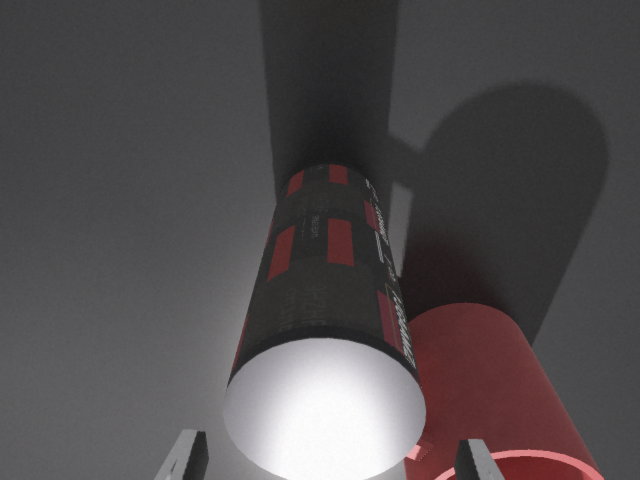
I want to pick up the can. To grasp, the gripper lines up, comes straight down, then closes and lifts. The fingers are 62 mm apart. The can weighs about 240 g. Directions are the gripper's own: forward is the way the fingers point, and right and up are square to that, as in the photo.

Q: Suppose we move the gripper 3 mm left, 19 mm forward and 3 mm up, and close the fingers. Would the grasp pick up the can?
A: Yes

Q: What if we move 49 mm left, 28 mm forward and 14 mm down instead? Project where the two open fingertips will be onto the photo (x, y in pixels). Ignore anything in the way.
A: (78, 394) and (272, 400)

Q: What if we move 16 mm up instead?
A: (201, 396) and (466, 405)
